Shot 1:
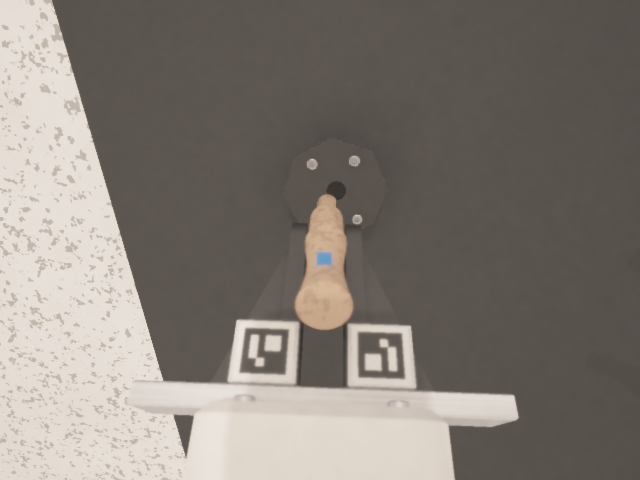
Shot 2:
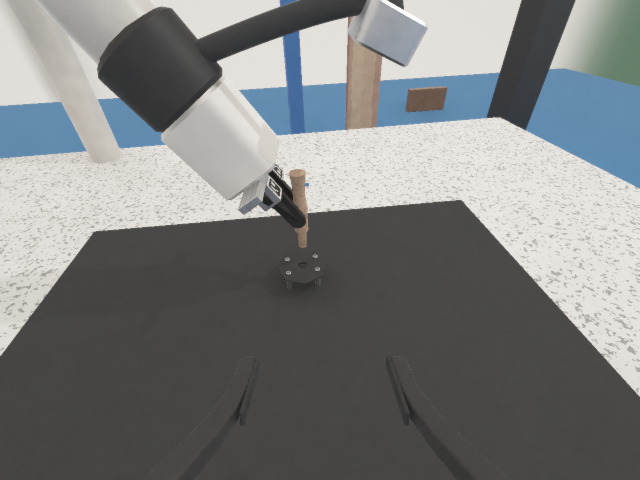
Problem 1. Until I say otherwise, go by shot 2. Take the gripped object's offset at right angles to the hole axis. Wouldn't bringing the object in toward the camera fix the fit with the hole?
Yes
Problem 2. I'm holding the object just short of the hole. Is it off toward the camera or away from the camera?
It's off away from the camera.
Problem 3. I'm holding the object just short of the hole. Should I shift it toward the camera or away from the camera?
I should shift it toward the camera.
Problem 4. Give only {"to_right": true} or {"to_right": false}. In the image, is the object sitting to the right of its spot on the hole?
{"to_right": true}
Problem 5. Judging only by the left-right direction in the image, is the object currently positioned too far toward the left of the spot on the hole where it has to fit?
No
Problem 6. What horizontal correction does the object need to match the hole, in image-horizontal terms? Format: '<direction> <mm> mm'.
left 1.4 mm
